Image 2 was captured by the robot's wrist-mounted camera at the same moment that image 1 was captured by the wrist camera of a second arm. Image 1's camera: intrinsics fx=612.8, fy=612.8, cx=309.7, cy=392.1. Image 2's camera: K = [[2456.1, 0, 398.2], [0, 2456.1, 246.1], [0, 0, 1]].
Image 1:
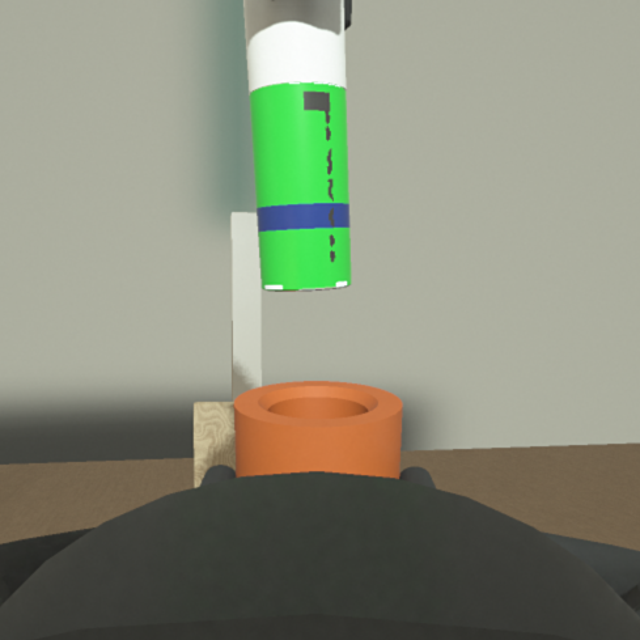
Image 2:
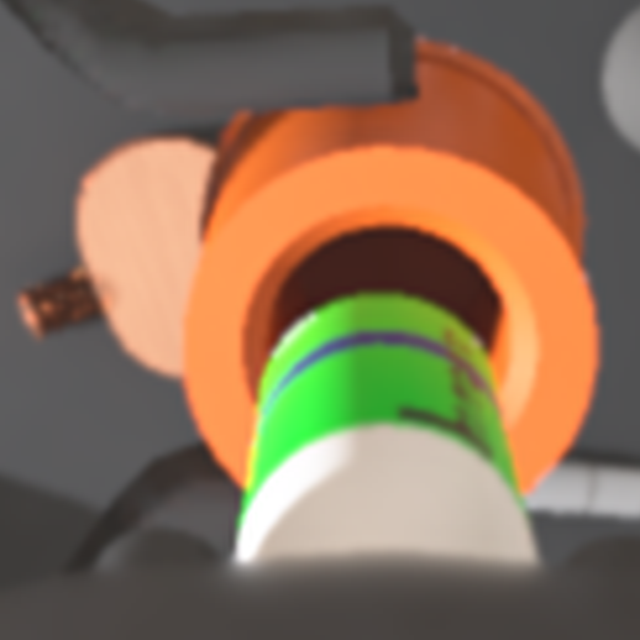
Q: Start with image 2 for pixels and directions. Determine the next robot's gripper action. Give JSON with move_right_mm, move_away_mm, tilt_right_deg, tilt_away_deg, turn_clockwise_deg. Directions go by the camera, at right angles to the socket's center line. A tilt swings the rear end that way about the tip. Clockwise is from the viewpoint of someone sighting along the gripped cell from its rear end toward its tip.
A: {"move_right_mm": 0.4, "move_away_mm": 1.9, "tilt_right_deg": -1, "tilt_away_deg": 3, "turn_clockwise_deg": 0}

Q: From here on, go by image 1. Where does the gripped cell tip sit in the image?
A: (306, 288)

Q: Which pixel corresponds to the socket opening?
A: (318, 401)

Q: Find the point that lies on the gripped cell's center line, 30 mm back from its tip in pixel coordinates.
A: (297, 81)

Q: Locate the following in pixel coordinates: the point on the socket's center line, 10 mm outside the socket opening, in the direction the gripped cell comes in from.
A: (318, 341)

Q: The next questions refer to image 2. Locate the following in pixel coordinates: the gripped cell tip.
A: (380, 410)

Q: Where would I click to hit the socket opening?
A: (388, 349)

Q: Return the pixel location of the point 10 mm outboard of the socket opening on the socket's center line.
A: (387, 395)

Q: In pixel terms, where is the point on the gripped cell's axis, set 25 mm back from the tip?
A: (386, 545)

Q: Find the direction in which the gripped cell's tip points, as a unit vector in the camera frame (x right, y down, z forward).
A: [-0.02, -0.20, 0.98]

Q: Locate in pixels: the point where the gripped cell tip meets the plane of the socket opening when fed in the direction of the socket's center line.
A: (383, 322)

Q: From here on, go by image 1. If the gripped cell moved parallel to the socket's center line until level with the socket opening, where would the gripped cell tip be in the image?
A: (306, 401)
